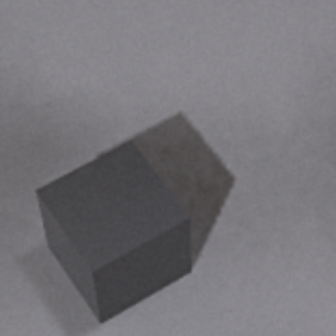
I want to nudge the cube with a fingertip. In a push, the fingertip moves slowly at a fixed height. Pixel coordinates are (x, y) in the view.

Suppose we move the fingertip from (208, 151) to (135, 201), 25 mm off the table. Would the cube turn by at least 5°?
No
